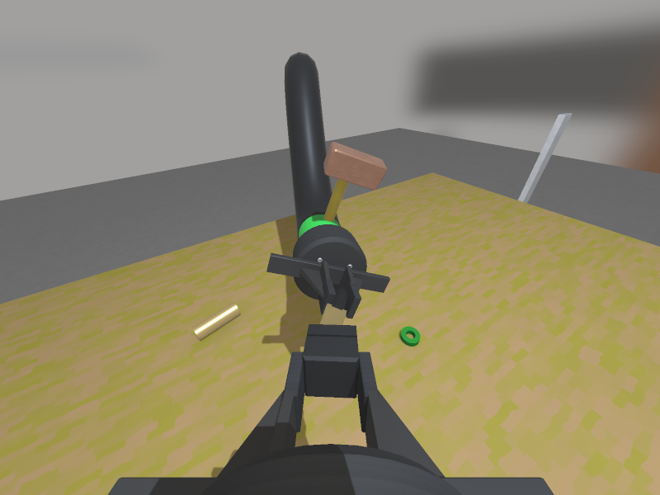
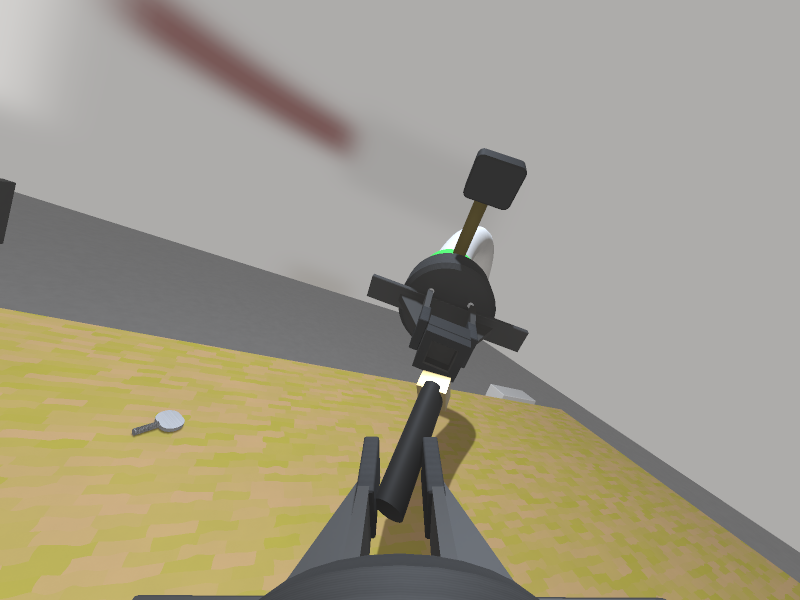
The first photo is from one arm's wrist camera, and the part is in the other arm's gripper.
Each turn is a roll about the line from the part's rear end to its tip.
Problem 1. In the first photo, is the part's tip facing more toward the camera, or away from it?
toward
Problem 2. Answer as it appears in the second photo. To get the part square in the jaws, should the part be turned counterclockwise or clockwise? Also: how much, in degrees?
6 degrees clockwise
